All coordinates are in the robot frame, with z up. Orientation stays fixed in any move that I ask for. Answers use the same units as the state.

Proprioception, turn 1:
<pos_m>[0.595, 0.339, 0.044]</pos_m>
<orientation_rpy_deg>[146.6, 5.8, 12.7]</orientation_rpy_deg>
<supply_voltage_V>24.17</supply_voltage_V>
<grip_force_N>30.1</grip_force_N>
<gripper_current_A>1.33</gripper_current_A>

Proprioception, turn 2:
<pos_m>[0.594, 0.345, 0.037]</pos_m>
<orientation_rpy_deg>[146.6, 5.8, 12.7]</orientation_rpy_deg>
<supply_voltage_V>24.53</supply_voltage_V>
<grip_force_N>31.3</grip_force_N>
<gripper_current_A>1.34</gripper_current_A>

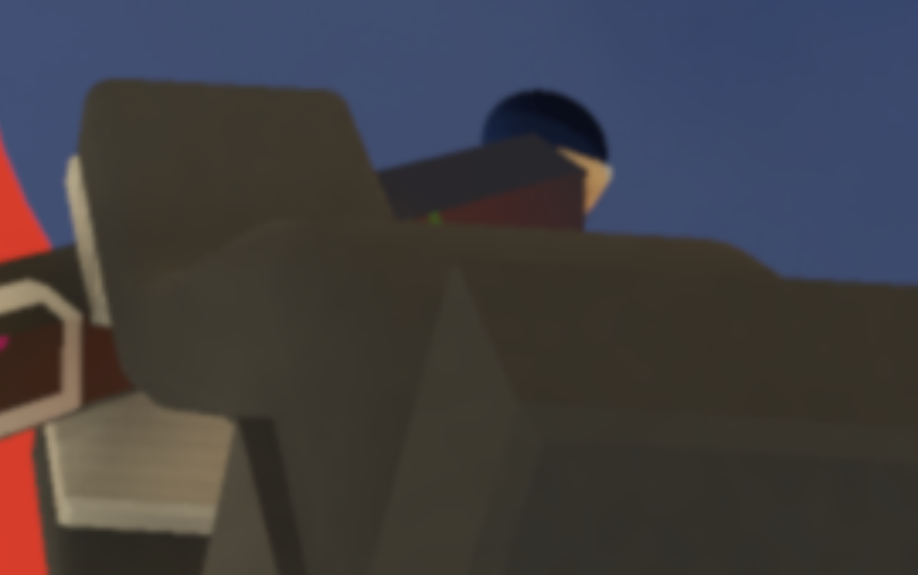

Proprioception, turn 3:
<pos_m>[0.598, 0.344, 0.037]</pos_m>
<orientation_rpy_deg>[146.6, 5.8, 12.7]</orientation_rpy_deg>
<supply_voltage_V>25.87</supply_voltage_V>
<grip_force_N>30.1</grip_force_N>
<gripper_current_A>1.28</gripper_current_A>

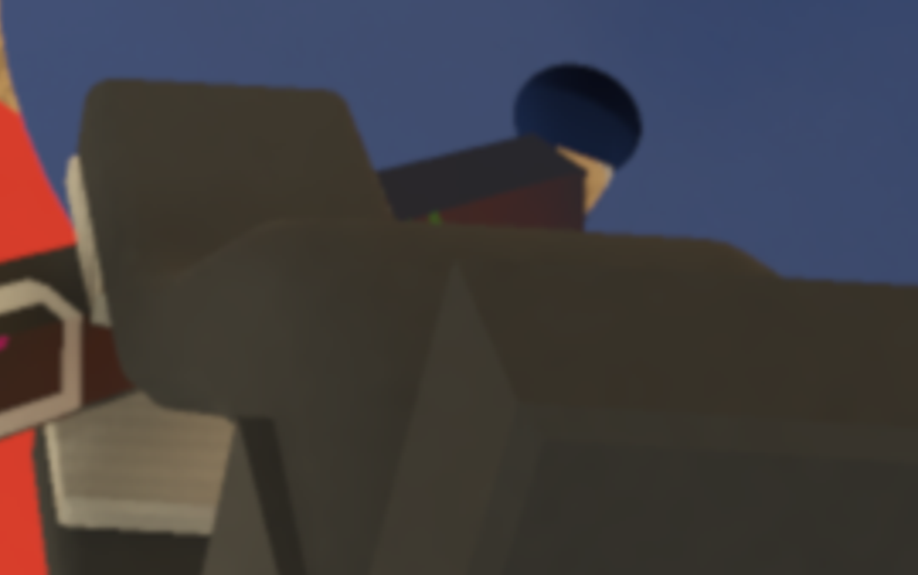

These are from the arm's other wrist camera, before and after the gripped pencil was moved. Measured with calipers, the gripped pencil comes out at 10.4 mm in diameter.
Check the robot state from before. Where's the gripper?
[0.598, 0.344, 0.037]

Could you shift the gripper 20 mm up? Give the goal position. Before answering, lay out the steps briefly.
Now at [0.598, 0.344, 0.037]
Move by [0.000, 0.000, 0.020]
x: 0.598 + 0.000 = 0.598
y: 0.344 + 0.000 = 0.344
z: 0.037 + 0.020 = 0.057
=> [0.598, 0.344, 0.057]

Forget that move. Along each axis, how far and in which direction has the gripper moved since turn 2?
[0.004, -0.001, 0.000]
